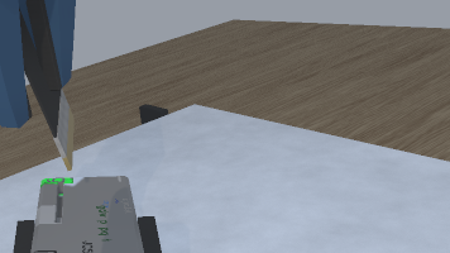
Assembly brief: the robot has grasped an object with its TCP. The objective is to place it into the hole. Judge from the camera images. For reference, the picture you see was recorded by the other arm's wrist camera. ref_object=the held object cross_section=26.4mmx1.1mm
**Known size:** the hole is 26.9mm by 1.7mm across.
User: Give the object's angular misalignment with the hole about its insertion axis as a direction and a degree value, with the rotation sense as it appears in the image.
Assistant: clockwise 3 deg
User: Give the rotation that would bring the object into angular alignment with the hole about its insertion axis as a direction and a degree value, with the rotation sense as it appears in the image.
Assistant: anticlockwise 3 deg
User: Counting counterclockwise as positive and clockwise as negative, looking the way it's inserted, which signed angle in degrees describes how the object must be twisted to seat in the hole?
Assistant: 3°
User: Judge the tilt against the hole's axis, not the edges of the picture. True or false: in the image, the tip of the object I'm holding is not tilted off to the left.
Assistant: True
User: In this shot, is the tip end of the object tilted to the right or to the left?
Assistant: It's tilted to the right.
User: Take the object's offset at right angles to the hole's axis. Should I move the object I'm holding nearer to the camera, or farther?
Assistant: I should move it farther.
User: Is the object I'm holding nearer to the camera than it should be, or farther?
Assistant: It's nearer than it should be.
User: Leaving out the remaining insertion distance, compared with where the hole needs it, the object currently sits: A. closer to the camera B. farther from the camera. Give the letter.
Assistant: A
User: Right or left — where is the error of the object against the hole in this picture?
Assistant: Right
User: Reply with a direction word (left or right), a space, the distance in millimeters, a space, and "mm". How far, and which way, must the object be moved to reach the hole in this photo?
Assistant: left 3.9 mm
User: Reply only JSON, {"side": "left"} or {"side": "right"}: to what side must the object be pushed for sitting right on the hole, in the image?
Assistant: {"side": "left"}
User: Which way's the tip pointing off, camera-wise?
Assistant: Away from the camera.
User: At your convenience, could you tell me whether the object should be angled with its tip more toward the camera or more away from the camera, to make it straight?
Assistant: Toward
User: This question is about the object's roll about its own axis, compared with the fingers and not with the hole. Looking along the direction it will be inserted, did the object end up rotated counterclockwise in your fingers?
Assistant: Yes
